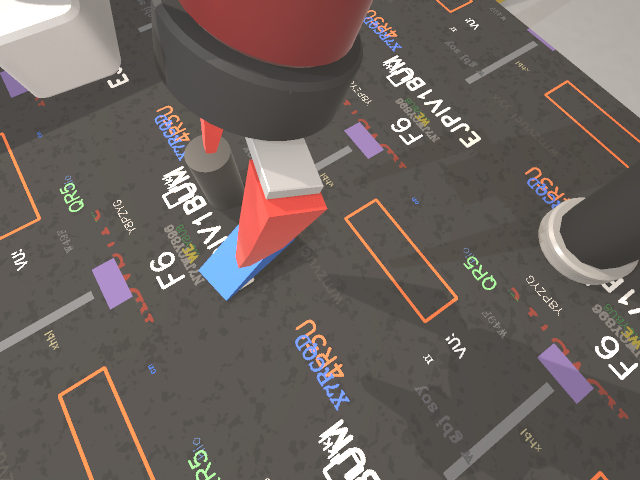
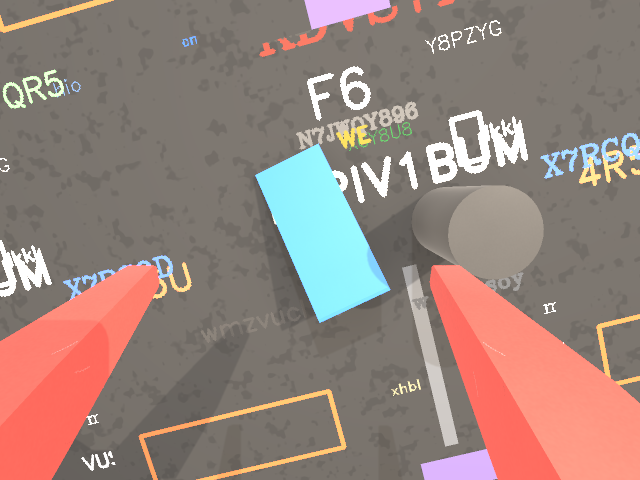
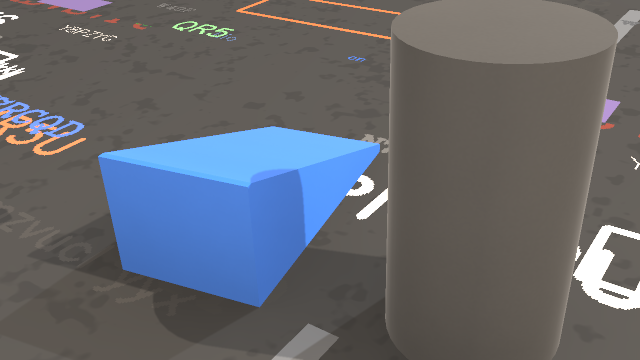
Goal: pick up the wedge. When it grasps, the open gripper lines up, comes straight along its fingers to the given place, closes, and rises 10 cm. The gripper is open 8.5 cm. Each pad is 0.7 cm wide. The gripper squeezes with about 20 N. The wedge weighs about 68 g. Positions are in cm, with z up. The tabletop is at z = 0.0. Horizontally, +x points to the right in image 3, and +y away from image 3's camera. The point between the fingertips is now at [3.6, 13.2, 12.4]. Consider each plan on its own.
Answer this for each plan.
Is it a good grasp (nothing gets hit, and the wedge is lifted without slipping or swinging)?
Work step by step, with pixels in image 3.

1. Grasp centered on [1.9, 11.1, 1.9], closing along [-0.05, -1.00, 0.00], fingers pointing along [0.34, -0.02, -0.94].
Open fingertips: [125, 277] and [200, 118]
Their height above the table: 1.9 cm
Way in: clear.
The fingers overlap it by 1.9 cm from their tips.
They meet a corner or a slope.
That's too steep for friction to hold.
Answer: No.

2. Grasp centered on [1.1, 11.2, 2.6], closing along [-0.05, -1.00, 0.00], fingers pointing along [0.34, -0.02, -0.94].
Open fingertips: [86, 248] and [175, 97]
Their height above the table: 2.6 cm
Way in: clear.
The fingers overlap it by 1.0 cm from their tips.
They meet a corner or a slope.
That's too steep for friction to hold.
Answer: No.
